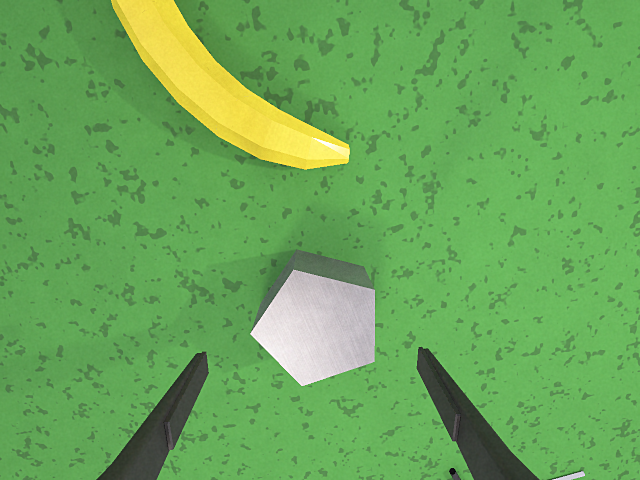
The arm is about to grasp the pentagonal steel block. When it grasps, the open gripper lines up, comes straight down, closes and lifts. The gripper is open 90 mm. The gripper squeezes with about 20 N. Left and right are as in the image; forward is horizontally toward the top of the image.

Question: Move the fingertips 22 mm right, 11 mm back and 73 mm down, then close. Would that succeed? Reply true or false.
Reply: false

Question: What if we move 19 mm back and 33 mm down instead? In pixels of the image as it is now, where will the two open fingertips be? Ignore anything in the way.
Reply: [230, 352] and [394, 349]

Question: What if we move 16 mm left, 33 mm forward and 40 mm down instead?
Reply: [194, 258] and [367, 256]

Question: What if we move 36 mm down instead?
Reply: [228, 319] and [395, 316]
